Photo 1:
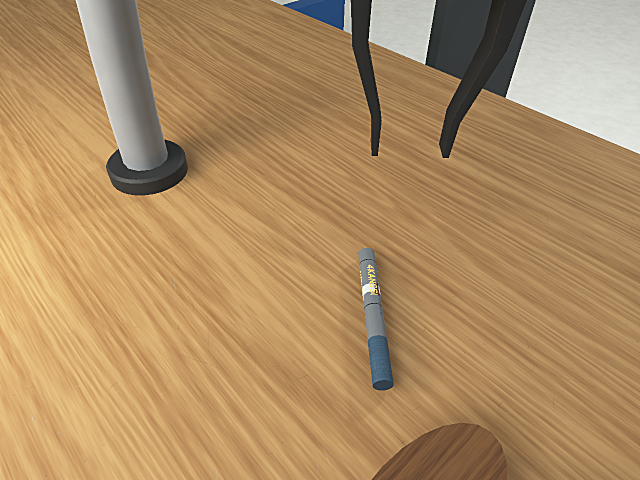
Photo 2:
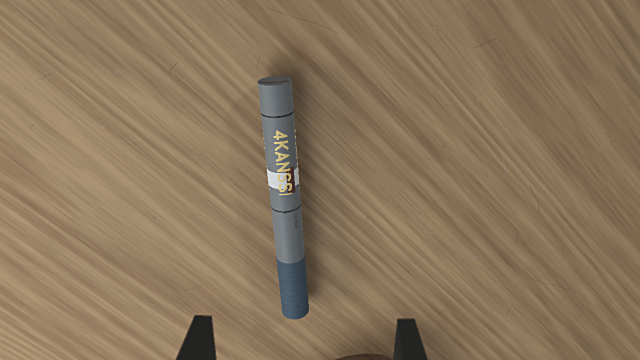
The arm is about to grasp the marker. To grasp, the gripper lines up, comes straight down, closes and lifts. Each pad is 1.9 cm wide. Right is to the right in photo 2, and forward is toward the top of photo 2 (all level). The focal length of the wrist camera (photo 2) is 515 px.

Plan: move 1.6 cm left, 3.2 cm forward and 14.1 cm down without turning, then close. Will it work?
Yes
